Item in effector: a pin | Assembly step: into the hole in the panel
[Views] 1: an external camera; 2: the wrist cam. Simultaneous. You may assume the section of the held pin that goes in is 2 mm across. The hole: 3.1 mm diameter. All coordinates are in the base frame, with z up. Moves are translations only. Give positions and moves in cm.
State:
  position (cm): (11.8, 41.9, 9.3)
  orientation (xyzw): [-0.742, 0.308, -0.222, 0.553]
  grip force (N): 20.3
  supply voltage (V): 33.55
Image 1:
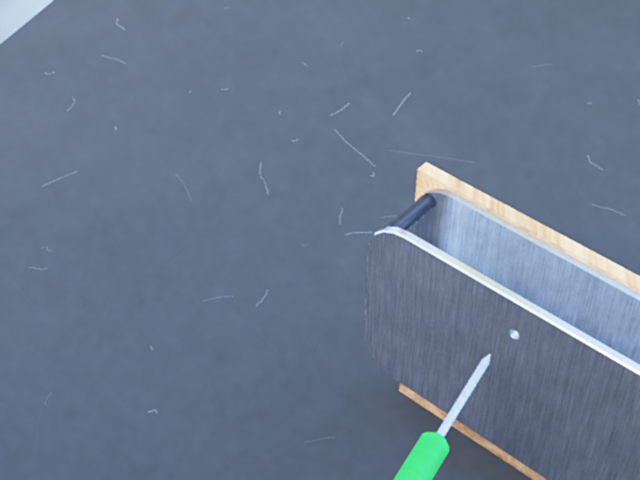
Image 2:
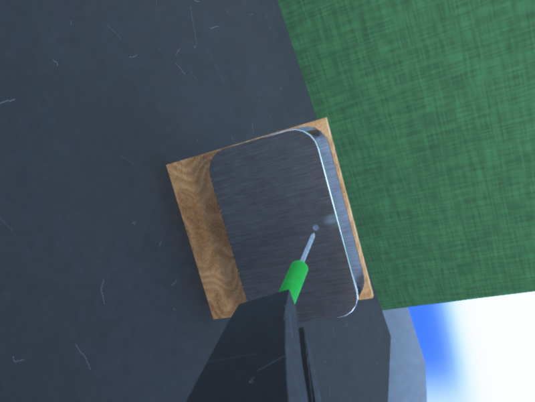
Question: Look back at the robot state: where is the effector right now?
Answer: (11.8, 41.9, 9.3)
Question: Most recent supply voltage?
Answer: 33.55 V
